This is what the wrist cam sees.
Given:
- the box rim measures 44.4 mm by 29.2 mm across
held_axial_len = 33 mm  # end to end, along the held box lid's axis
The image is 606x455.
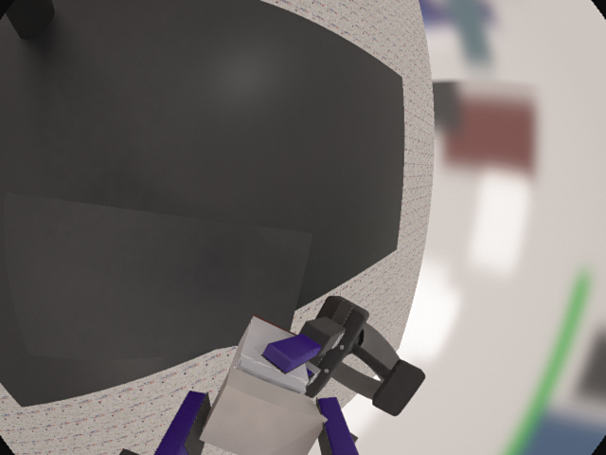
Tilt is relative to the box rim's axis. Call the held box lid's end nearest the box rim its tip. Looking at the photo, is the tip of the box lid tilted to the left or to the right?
To the left.
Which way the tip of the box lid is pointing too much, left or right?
It points too much to the left.
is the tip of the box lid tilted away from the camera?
yes
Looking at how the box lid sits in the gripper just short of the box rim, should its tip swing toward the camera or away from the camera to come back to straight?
Its tip should swing 19° toward the camera.
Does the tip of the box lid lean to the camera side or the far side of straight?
It leans to the far side, by 19°.
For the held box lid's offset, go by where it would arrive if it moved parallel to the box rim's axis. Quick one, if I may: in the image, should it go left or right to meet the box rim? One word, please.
right
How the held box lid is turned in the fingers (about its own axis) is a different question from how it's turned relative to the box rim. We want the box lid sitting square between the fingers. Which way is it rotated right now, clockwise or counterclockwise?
Right now it's rotated clockwise, by 25°.
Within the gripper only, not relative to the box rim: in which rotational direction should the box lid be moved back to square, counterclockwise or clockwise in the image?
Counterclockwise
